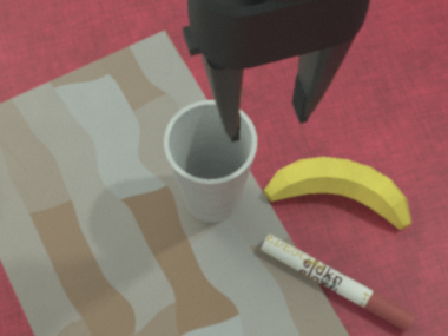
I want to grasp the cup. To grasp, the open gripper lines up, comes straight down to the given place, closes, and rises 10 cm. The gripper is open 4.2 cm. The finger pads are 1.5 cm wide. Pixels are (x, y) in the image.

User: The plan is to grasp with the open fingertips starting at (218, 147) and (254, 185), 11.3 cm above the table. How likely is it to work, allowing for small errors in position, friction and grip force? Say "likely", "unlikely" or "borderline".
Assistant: unlikely
